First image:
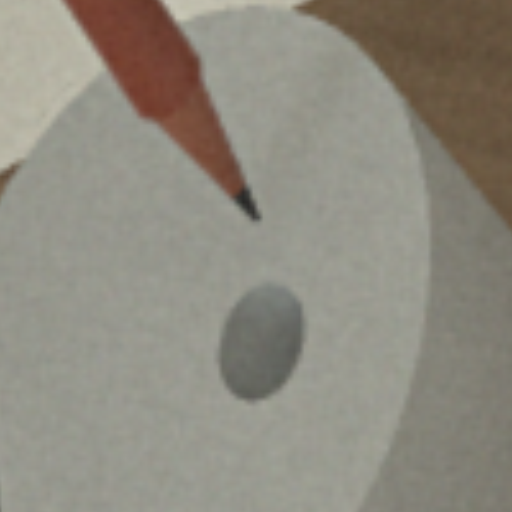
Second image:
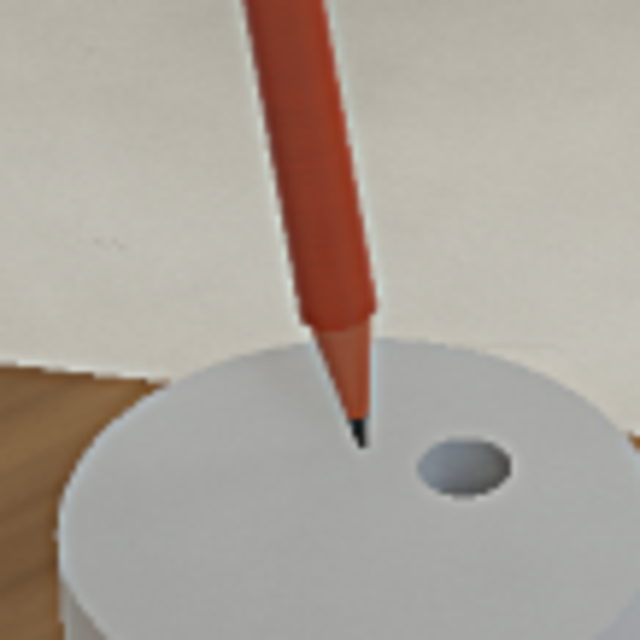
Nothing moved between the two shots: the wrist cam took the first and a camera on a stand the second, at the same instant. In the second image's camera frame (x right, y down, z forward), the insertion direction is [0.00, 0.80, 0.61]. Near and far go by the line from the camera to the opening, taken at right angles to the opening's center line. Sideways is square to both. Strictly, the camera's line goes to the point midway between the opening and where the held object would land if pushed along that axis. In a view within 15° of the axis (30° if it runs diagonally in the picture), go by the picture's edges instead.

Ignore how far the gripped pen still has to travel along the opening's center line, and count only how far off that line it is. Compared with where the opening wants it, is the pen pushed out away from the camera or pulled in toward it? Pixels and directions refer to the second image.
Pushed out
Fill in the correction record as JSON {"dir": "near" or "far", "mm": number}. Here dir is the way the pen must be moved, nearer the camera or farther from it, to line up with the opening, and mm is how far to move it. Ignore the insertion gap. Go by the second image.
{"dir": "near", "mm": 3}
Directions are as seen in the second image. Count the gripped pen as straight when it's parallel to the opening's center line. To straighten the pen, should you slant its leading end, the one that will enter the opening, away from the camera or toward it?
away
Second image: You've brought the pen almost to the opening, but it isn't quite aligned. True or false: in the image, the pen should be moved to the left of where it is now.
False
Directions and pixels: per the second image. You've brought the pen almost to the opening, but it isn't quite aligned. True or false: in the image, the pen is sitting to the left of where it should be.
True
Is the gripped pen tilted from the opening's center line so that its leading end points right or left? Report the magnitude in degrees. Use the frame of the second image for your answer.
7° right
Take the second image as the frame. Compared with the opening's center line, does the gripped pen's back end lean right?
No
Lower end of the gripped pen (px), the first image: (256, 218)
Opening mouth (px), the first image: (261, 340)
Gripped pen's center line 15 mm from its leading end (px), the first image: (174, 93)
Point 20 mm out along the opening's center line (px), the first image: (131, 193)
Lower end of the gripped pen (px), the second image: (362, 446)
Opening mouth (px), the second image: (464, 467)
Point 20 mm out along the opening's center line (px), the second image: (461, 304)
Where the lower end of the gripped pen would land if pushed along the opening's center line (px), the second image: (362, 448)
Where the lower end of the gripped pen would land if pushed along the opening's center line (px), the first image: (258, 219)
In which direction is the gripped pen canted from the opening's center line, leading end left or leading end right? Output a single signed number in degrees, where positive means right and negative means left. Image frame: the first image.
-7
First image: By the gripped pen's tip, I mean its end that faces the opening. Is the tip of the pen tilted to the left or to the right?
The tip is tilted to the left.
